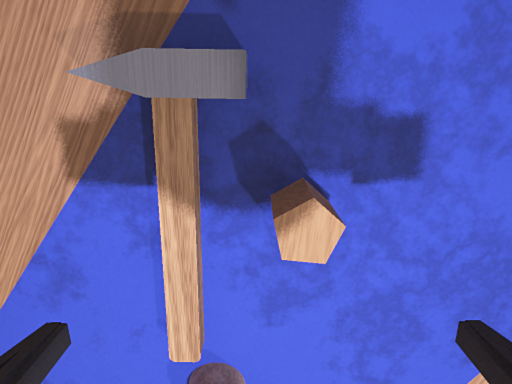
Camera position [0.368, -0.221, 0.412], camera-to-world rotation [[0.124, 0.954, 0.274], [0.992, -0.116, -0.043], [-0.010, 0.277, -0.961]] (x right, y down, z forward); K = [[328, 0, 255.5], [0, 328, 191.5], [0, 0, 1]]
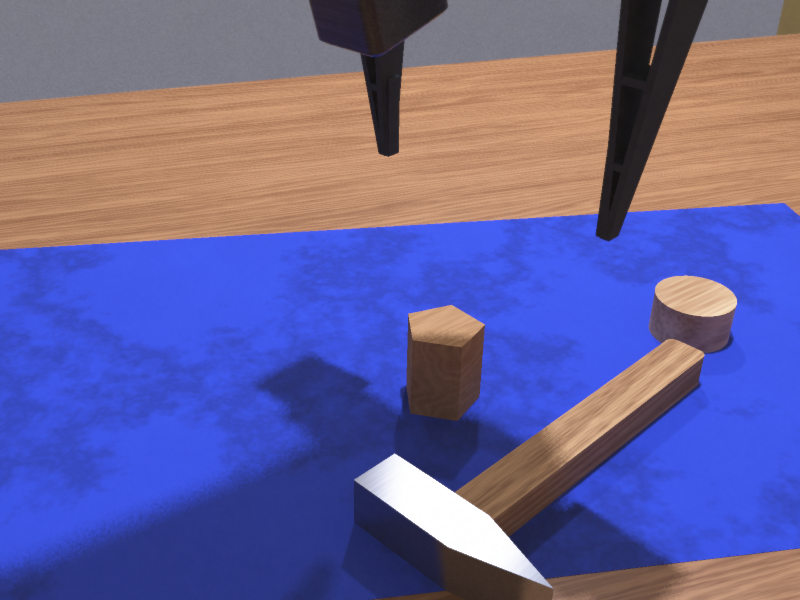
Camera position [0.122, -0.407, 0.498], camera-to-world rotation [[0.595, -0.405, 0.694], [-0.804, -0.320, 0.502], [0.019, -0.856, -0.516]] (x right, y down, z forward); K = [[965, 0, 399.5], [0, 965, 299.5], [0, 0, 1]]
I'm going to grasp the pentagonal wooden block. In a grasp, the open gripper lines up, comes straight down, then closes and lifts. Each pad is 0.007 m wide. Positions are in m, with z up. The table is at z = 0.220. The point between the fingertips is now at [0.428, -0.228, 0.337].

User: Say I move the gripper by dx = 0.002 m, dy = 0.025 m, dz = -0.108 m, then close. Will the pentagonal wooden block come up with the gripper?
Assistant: Yes.

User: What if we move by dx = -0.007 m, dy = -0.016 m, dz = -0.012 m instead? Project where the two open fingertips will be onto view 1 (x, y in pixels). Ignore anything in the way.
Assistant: [36, 290] and [380, 288]

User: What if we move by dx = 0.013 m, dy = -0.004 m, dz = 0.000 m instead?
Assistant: [67, 371] and [437, 370]

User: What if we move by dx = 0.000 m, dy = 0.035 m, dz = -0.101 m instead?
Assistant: [229, 203] and [415, 201]

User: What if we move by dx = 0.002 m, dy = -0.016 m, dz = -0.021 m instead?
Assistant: [60, 299] and [370, 297]

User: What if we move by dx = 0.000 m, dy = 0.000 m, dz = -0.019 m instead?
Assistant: [102, 293] and [422, 291]

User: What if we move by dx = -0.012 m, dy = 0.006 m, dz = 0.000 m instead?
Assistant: [80, 292] and [481, 290]

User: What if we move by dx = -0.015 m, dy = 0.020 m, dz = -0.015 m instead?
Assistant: [149, 250] and [498, 247]
